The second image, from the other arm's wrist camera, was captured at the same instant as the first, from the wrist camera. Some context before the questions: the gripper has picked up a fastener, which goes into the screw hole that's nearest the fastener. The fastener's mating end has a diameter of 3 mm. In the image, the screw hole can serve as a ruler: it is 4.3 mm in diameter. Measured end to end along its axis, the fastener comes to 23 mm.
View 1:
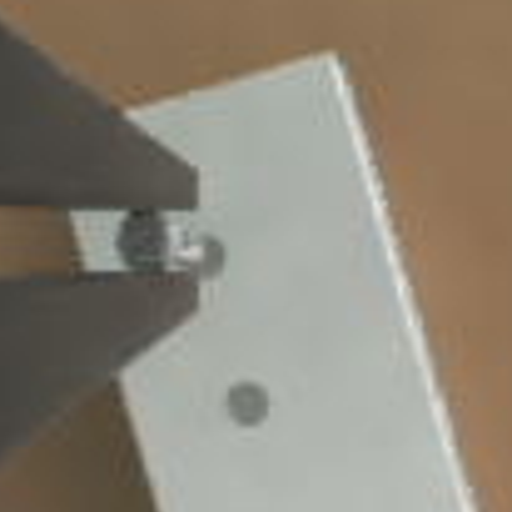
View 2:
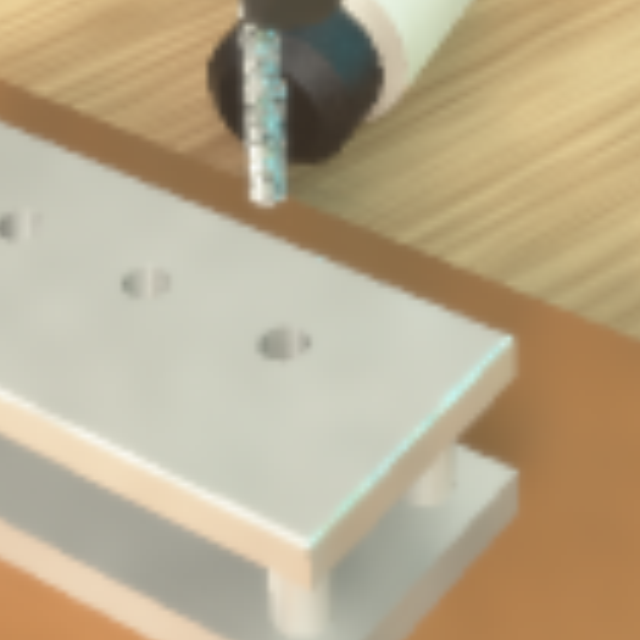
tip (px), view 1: (188, 249)
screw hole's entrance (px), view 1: (203, 256)
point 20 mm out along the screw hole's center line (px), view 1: (172, 258)
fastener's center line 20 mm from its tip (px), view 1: (152, 242)
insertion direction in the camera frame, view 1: [-0.03, 0.00, 1.00]
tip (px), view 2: (269, 193)
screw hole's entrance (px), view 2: (283, 343)
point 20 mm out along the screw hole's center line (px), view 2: (268, 142)
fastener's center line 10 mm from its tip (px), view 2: (263, 89)
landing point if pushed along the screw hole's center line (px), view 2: (281, 352)
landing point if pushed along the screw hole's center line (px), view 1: (212, 248)
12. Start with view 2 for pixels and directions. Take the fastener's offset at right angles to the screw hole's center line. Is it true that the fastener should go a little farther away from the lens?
Yes
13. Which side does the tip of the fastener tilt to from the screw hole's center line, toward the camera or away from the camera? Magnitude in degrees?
away, 2°
